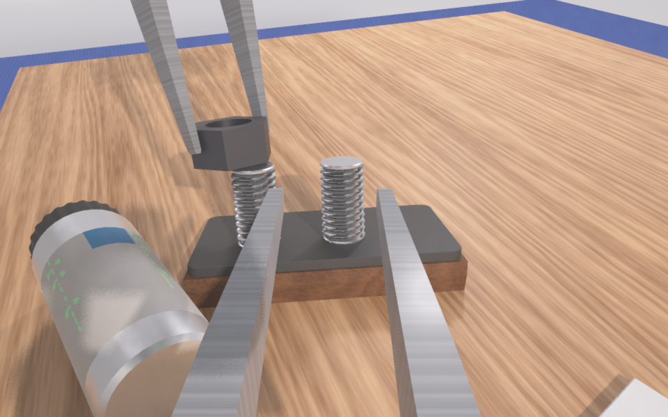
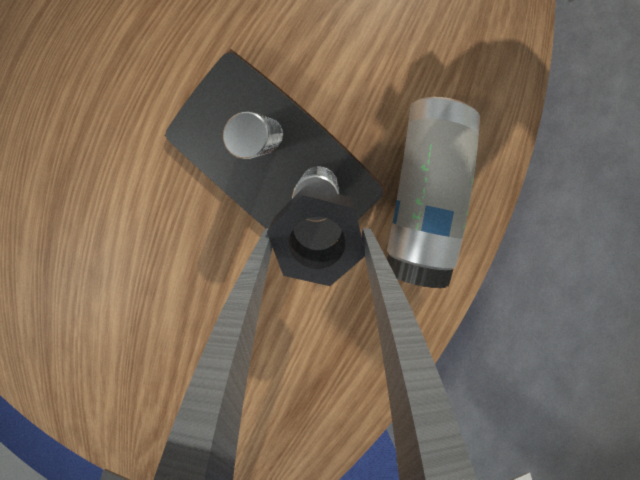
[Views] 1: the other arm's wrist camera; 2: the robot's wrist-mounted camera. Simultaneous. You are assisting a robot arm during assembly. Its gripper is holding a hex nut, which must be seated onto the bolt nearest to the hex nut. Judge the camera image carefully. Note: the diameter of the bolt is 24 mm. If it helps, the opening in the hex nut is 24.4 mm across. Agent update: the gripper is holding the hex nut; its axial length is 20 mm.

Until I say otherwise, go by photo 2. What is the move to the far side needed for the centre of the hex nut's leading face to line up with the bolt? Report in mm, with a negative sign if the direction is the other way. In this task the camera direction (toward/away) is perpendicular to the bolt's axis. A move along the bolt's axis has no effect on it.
-14.0

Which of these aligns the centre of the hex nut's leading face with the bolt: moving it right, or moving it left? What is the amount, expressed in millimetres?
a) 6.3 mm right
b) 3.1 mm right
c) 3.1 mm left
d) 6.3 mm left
c

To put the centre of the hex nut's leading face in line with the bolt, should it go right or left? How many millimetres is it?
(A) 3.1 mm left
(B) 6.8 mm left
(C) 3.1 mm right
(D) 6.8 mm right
A

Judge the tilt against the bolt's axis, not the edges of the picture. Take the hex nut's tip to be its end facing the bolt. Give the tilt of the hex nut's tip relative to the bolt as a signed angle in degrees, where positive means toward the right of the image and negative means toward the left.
-2°

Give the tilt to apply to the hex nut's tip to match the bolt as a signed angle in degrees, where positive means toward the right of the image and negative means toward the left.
+2°
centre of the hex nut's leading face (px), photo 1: (234,160)
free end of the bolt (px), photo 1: (252,165)
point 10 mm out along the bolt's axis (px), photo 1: (250,146)
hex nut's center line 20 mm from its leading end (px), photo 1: (228,123)
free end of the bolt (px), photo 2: (315,199)
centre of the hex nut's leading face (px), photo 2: (317,227)
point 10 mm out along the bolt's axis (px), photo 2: (314,204)
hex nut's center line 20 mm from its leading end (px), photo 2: (317,243)
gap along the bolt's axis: 0.9 mm
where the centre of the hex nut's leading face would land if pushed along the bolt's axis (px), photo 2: (317,227)
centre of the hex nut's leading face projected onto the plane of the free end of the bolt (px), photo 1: (234,162)

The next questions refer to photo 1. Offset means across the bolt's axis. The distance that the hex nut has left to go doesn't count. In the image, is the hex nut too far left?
Yes

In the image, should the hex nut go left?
No
